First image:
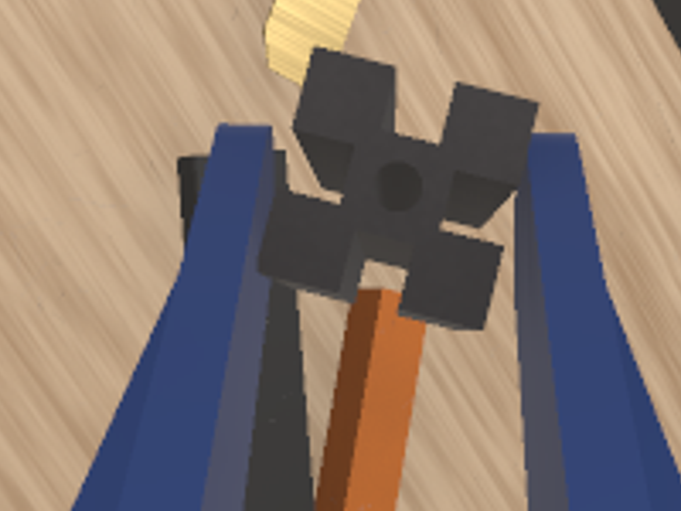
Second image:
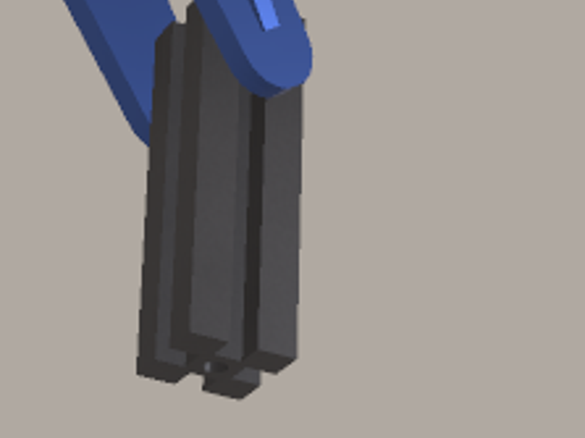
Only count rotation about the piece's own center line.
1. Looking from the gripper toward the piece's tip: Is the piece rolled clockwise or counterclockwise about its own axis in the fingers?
clockwise
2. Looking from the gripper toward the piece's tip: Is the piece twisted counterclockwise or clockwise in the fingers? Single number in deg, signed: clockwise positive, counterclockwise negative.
+13
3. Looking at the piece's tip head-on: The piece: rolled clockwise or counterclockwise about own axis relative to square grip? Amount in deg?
13 degrees counterclockwise
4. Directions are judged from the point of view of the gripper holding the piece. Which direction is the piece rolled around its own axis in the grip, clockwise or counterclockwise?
clockwise
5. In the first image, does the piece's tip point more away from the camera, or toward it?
away
